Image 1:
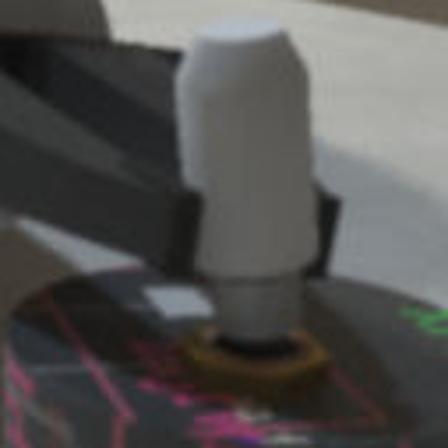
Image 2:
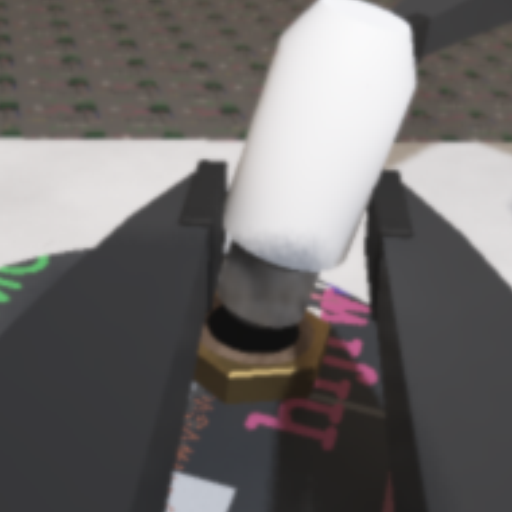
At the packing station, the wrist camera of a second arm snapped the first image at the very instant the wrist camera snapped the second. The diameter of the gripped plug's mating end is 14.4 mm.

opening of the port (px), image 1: (255, 345)
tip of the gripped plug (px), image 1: (259, 332)
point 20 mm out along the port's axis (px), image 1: (267, 228)
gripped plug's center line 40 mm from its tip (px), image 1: (243, 94)
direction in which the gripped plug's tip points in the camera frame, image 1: [0.06, 0.88, 0.48]
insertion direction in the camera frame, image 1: [-0.09, 0.91, 0.40]
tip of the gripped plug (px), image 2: (256, 308)
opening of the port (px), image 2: (253, 326)
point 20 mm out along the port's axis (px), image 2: (270, 211)
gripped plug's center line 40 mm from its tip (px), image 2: (341, 77)
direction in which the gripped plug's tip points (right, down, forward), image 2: [-0.32, 0.89, 0.32]
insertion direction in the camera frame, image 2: [-0.14, 0.94, 0.32]
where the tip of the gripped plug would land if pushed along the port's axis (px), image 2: (254, 323)
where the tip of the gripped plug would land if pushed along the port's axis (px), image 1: (258, 347)
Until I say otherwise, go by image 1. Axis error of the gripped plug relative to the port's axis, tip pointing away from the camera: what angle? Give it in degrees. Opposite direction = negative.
6
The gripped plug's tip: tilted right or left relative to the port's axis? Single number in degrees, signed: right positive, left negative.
9
